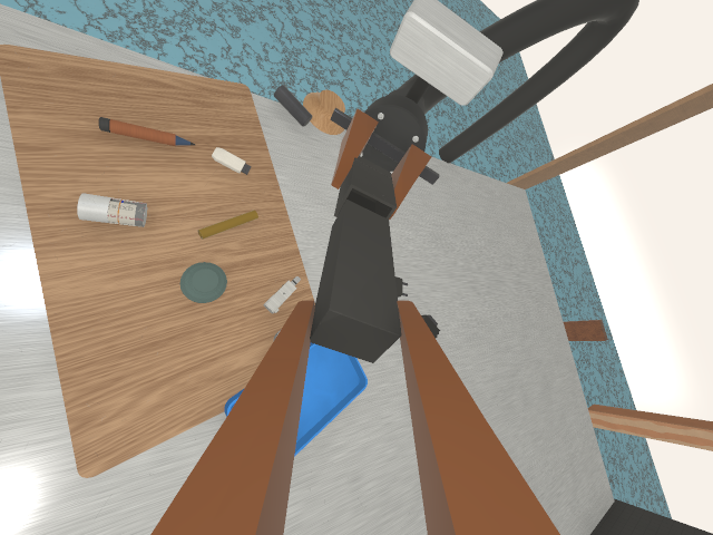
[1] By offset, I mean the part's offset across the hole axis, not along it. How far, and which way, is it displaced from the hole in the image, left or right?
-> 2.4 mm left
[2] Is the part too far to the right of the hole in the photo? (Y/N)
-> N
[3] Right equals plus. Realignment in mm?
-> 2.4 mm
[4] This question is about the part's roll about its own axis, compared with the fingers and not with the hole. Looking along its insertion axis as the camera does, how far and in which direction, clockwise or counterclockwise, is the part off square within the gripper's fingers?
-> It's 27° clockwise off square in the fingers.
